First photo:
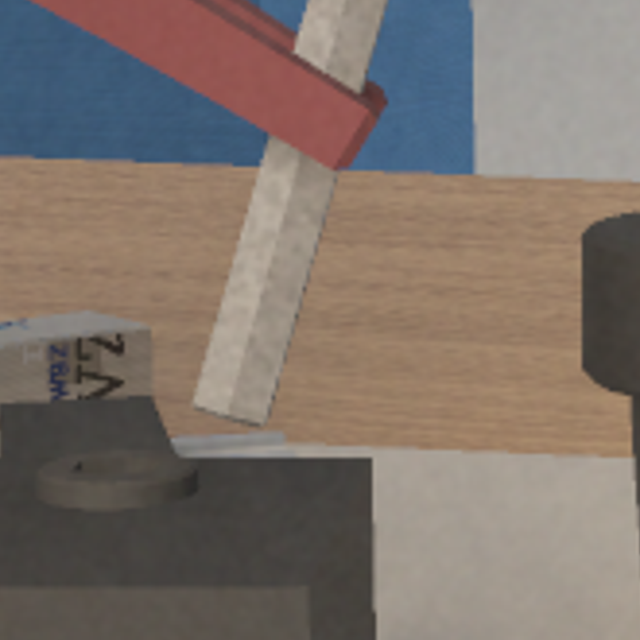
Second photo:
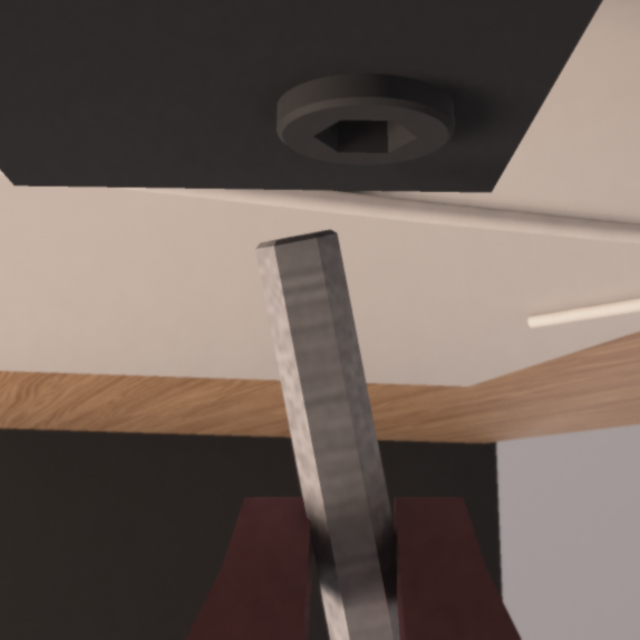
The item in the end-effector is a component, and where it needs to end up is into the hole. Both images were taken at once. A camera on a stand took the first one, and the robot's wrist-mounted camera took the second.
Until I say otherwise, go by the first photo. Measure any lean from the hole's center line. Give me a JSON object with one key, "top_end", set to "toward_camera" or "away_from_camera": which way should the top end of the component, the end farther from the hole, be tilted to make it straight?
{"top_end": "toward_camera"}

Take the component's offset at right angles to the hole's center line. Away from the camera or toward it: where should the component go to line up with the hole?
Away from it

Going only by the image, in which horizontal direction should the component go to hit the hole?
Leftward

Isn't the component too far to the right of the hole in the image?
Yes

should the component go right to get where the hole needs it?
no

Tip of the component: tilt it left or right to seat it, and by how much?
Right by 18°

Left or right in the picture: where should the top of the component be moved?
Left
